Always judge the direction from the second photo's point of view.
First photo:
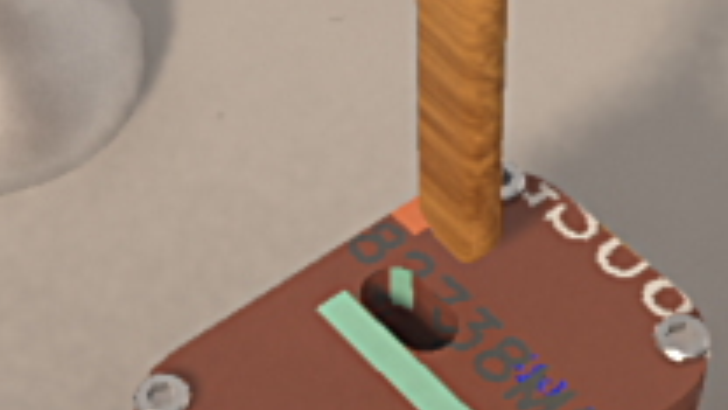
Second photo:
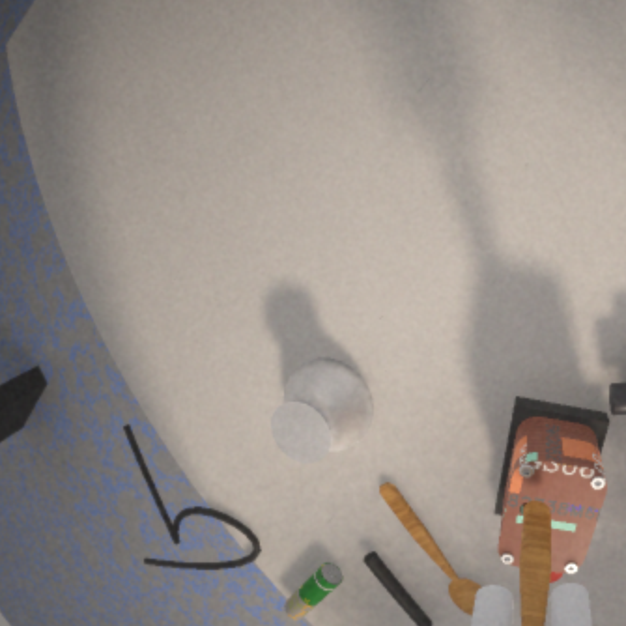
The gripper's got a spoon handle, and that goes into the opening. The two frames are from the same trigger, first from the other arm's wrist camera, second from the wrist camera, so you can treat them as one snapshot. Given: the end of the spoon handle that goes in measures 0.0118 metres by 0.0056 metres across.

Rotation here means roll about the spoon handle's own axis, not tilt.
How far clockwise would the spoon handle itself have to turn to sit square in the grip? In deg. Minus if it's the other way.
-16.0
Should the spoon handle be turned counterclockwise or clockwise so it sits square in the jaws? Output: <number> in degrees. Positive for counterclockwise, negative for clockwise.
16.0
